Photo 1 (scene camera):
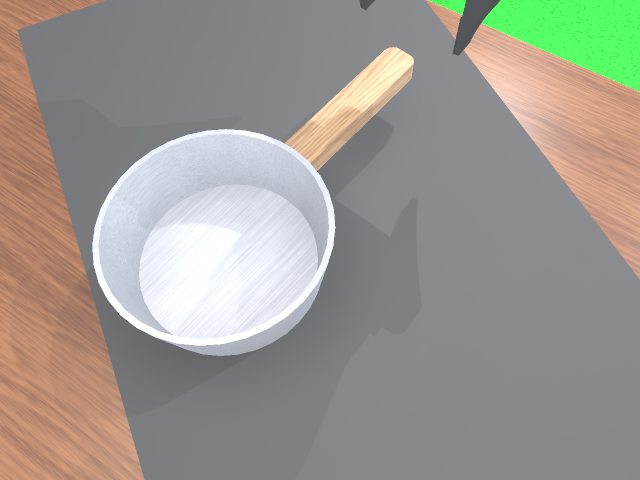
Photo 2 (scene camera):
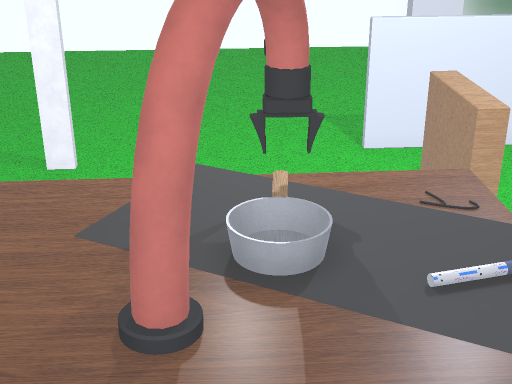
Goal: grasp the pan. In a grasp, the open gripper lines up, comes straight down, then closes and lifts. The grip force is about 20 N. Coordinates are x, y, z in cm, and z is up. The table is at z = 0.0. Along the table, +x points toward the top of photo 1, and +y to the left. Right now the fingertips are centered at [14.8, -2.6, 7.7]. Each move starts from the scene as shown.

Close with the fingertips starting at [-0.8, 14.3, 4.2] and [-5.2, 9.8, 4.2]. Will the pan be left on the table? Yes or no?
Yes

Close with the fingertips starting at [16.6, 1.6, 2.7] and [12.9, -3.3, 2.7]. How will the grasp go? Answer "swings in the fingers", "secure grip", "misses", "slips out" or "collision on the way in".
swings in the fingers
